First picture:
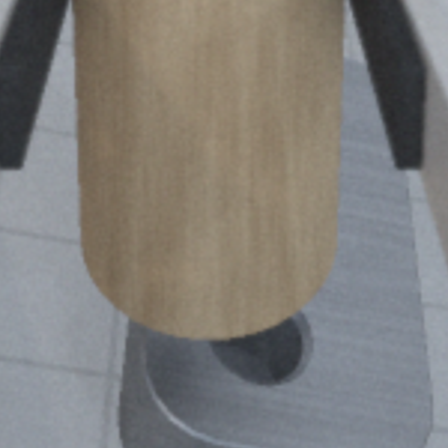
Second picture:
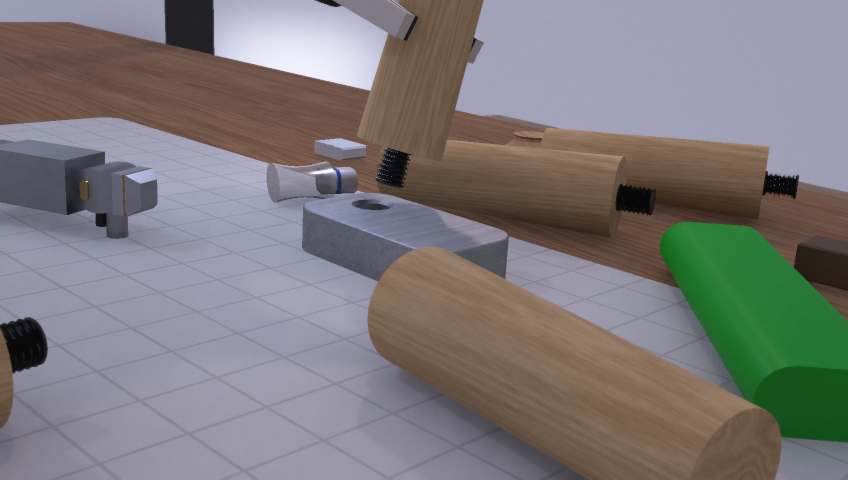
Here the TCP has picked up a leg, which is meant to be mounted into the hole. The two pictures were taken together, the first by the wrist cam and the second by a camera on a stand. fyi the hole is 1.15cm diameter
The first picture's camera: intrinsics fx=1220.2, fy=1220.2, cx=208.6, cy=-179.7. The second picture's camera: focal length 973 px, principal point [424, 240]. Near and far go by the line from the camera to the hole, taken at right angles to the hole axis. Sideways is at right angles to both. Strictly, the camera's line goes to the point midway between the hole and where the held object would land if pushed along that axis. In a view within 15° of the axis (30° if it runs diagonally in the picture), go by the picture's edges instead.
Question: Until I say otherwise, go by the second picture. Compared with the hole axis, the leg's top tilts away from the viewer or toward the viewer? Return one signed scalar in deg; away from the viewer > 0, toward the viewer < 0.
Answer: 7
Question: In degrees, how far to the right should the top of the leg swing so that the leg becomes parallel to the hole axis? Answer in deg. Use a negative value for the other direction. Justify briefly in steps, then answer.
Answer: Lower end at [389, 184]
50 mm back along its center line: [431, 33]
If it were straight, that would be at [396, 27]
The difference has a component of 36.4 px to the right
At about 3.18 px/mm, that's 36.4 / 3.18 = 11.4 mm
Its top leans asin(11.4 / 50) = 13° that way, so its lower end points to the left
Final answer: -13
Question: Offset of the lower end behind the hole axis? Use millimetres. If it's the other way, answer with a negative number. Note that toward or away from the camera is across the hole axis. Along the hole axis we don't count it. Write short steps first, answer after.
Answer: The second picture: lower end at [389, 184], hole at [372, 204]
The first picture: lower end at [208, 301], hole at [259, 332]
Let g be the gap along the axis, d the offset away from the second picture's camera, and s the offset to the right in the second picture
s ≈ 5.0 mm
In the second picture it looks 6.9 mm out along the axis: 0.97 g + 0.25 d = 6.9
In the first picture it looks 0.2 mm out along the axis: 0.6 g - 0.75 d + 0.28 s = 0.2
Solving: g = 5.6 mm, d = 6.0 mm
Final answer: 6.0
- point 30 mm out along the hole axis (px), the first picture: [335, 172]
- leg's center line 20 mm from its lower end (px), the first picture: [208, 178]
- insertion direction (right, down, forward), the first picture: [-0.25, 0.80, 0.55]
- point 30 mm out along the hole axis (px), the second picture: [376, 111]
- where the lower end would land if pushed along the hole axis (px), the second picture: [388, 200]
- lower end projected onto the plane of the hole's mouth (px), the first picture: [197, 329]
